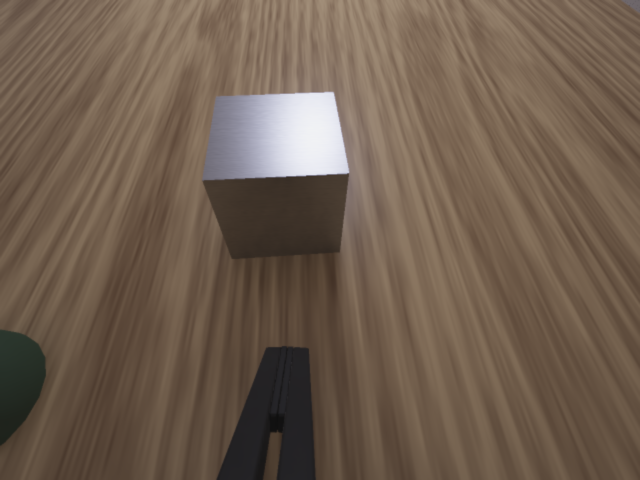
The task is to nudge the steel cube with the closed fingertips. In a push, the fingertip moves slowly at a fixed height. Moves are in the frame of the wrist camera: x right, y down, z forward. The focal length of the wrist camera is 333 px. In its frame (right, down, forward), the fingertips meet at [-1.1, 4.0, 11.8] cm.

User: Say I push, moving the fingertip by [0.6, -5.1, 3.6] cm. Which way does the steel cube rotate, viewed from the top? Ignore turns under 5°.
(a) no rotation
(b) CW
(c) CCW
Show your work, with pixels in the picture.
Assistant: The push goes from [287, 353] to [308, 217].
In the picture, it goes mostly up.
The center of mass is at [281, 178]. Projected to the push's height, it's at [283, 196].
The push's line passes right of the center of mass.
Pushing up, right of the center of mass, turns it counterclockwise.
Answer: c
